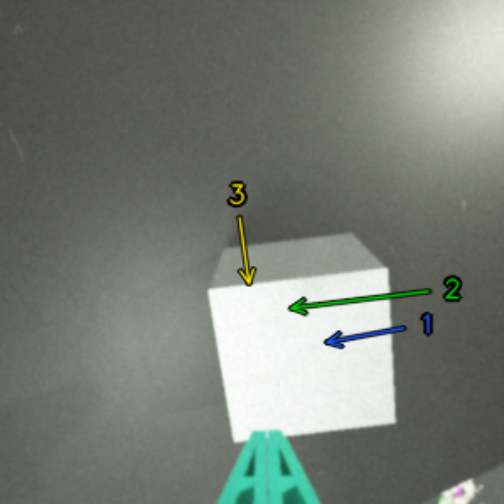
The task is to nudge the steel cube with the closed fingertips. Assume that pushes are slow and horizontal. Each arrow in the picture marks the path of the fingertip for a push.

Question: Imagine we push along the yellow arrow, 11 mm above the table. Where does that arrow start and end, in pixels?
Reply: From (239, 217) to (248, 283)

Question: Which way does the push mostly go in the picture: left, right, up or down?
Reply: down

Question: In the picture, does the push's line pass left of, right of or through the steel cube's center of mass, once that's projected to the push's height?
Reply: Left of it

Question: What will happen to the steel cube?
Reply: It slides, and turns counterclockwise by about 10° (seen from above).
